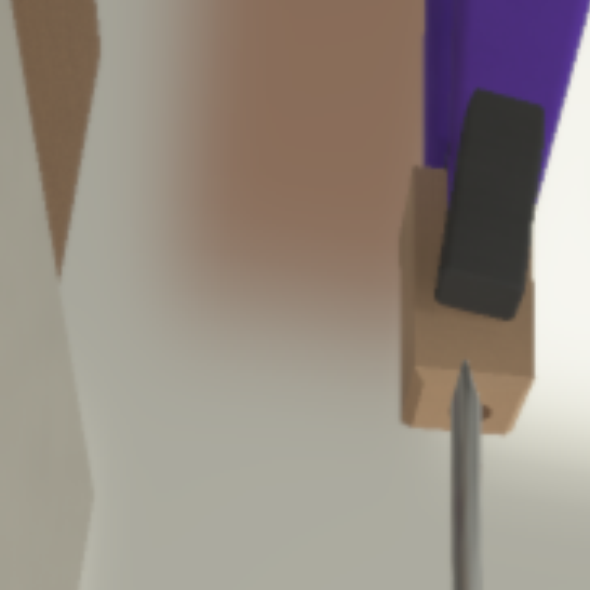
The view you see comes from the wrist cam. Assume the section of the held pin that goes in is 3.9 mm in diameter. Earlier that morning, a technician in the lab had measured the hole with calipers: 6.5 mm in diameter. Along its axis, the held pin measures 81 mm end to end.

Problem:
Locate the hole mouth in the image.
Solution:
(469, 412)
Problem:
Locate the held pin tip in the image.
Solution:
(465, 361)
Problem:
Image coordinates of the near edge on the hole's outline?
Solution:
(469, 401)
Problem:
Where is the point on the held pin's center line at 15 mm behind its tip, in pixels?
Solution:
(466, 476)
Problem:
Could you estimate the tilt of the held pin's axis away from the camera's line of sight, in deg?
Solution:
62
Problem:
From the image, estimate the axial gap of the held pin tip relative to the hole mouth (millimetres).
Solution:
8.1
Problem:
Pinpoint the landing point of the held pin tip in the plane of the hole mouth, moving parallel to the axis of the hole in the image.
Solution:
(464, 299)
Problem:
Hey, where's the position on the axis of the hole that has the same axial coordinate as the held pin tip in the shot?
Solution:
(470, 464)
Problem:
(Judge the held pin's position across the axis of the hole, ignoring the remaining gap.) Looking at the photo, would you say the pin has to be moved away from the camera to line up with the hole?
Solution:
Yes
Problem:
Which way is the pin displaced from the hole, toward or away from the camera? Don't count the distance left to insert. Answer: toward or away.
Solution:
toward
